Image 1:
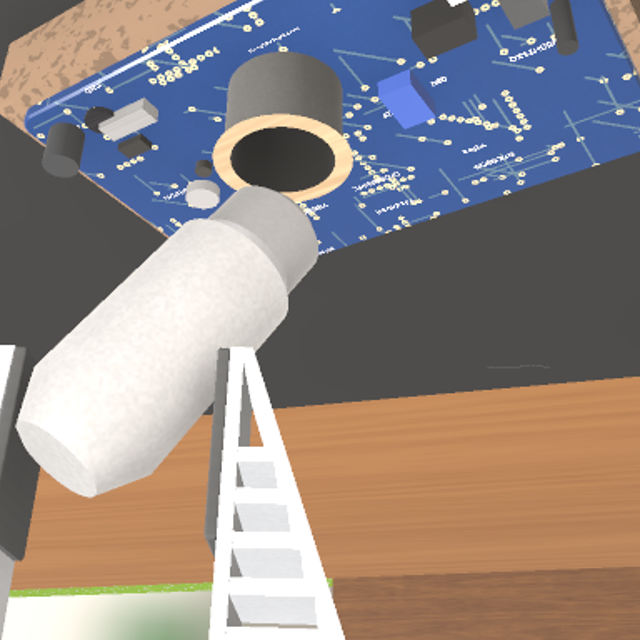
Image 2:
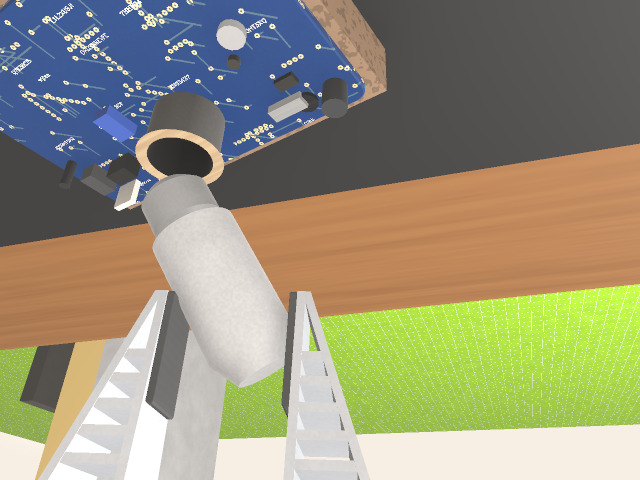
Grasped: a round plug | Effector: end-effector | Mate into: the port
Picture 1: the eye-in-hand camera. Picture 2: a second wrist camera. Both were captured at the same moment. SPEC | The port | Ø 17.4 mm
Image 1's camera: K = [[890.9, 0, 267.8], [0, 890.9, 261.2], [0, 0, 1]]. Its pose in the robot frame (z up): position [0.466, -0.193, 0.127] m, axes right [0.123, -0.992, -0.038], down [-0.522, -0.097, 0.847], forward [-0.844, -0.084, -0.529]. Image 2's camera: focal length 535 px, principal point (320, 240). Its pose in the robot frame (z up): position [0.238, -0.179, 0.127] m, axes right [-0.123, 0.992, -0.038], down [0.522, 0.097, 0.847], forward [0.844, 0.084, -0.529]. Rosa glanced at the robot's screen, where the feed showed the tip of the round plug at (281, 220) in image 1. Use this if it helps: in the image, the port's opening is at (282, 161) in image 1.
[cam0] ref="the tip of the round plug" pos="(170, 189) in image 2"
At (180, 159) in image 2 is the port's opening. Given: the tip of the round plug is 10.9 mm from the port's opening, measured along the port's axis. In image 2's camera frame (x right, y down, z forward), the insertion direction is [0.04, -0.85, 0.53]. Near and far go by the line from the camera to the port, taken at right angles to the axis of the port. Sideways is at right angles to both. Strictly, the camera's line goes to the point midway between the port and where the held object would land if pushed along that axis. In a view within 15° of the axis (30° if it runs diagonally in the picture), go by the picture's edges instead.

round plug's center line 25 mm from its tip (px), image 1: (186, 321)
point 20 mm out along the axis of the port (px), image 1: (278, 264)
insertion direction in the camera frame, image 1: [0.04, -0.85, 0.53]
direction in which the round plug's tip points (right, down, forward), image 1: [0.56, -0.61, 0.56]
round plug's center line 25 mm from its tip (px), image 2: (213, 270)
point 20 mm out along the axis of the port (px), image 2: (165, 222)
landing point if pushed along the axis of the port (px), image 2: (178, 156)
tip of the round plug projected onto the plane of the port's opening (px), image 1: (283, 166)

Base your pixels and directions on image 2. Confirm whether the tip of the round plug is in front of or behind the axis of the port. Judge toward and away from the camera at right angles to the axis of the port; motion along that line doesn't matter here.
in front

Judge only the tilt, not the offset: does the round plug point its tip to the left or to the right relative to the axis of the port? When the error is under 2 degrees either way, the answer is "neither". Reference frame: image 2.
left

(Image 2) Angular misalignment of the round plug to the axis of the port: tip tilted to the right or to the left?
left

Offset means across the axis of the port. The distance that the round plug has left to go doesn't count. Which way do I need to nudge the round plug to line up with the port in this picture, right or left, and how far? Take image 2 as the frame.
Right, 1 mm

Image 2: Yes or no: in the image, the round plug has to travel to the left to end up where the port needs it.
No

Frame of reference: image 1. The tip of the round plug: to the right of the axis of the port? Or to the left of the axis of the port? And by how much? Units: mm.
0 mm

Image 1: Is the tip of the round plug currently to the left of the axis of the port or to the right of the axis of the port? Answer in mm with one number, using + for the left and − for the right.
0
